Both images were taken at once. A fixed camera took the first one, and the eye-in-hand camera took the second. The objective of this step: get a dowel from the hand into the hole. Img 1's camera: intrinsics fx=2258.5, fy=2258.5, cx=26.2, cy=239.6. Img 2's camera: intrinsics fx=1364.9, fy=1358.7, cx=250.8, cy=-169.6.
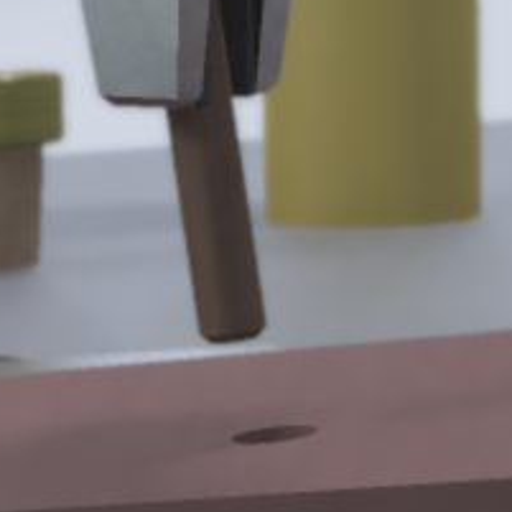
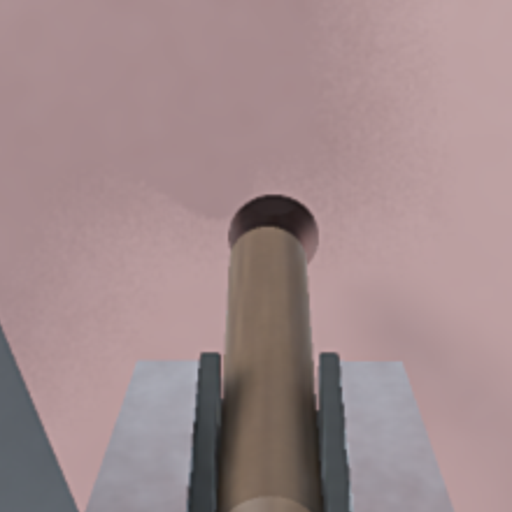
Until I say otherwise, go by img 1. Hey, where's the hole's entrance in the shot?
(274, 434)

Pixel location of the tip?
(234, 339)

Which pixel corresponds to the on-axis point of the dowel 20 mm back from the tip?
(202, 127)

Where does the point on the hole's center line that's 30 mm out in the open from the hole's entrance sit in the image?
(231, 115)

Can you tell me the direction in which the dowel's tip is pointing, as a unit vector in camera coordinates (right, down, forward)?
[0.15, 0.99, 0.06]

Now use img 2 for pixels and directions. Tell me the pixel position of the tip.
(267, 258)

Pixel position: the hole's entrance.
(273, 236)

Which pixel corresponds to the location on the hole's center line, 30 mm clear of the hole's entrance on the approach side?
(275, 442)

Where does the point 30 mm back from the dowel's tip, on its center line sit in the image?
(269, 485)

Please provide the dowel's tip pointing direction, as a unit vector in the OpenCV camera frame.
[0.01, -0.15, 0.99]

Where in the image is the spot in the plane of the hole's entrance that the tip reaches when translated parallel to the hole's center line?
(267, 209)

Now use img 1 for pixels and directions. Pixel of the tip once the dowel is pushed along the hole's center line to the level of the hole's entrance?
(247, 435)

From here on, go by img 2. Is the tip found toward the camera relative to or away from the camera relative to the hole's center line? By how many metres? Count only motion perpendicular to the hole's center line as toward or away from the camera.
Toward, 0.003 m

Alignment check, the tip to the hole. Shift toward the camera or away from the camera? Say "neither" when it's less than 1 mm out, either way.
Away

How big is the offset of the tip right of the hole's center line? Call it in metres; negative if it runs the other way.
-0.001

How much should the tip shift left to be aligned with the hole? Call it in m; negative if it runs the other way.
-0.001

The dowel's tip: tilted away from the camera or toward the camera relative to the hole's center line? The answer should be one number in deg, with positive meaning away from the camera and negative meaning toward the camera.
1

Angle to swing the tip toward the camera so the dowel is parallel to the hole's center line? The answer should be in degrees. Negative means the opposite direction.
1
